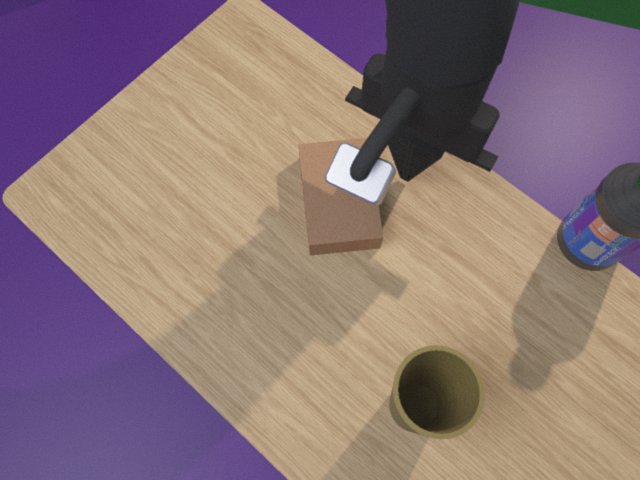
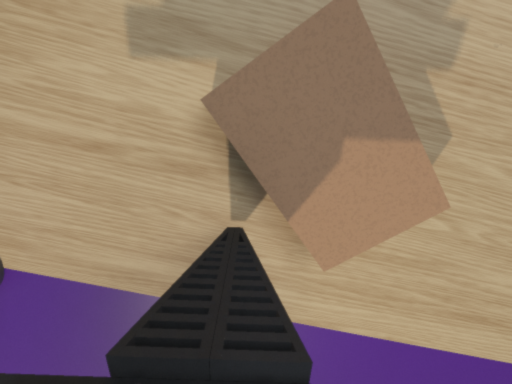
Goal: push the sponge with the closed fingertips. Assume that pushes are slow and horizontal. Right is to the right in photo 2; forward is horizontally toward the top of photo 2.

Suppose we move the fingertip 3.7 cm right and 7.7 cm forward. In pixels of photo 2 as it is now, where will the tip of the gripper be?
(310, 88)

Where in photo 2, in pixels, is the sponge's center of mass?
(327, 149)

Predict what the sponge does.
It slides, and turns clockwise by about 40° (seen from above).

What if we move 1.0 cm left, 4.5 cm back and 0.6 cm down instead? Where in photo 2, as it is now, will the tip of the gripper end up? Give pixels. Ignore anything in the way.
(222, 285)

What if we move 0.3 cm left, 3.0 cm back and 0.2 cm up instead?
(231, 275)

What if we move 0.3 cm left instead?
(229, 230)
